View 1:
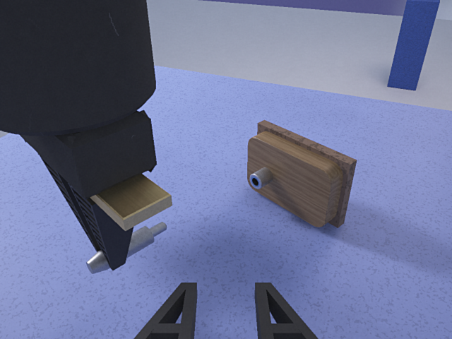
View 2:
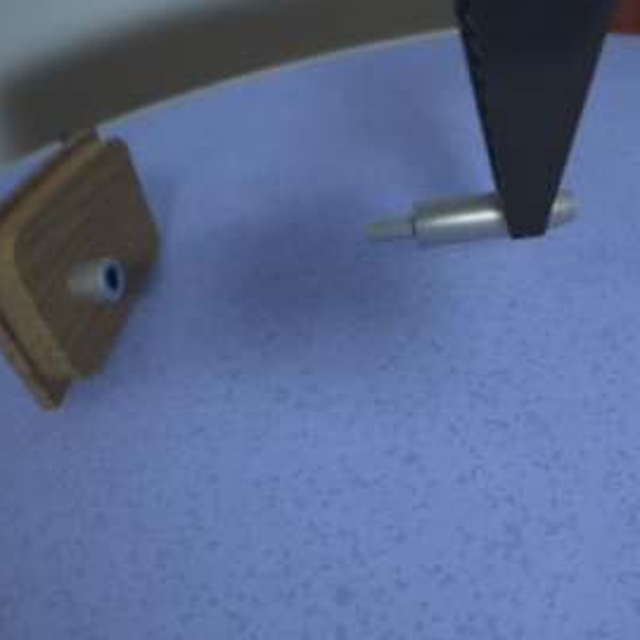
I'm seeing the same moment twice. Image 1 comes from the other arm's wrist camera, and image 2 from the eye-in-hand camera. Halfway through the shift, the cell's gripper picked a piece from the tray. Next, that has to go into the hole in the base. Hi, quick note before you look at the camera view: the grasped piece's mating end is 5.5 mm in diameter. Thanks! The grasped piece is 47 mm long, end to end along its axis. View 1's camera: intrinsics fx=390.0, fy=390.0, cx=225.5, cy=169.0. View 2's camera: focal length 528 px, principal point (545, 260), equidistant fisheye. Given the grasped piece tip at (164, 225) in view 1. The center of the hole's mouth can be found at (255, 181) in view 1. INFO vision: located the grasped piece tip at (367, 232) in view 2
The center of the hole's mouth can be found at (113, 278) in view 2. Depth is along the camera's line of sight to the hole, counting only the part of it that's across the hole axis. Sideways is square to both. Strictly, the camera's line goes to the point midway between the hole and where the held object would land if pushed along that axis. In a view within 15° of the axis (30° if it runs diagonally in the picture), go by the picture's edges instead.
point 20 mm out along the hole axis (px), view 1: (234, 194)
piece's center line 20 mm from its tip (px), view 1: (135, 242)
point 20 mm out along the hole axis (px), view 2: (173, 268)
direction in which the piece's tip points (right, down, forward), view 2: [-0.97, 0.14, -0.19]
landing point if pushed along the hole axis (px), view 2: (102, 275)
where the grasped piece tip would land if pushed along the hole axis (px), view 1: (251, 175)

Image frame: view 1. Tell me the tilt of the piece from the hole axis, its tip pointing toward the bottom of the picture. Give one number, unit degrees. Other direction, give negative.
0

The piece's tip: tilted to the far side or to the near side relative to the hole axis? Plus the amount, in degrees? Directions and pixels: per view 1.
0°

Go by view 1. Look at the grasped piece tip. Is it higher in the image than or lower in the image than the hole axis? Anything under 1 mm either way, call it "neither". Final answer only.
higher

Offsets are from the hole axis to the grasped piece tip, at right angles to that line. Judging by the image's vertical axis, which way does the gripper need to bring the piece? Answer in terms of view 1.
Down

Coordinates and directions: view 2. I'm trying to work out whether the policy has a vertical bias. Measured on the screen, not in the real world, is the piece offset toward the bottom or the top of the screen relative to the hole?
Top

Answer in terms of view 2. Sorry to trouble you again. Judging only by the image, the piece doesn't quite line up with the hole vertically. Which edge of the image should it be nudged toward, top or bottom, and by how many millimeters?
Bottom, 1 mm
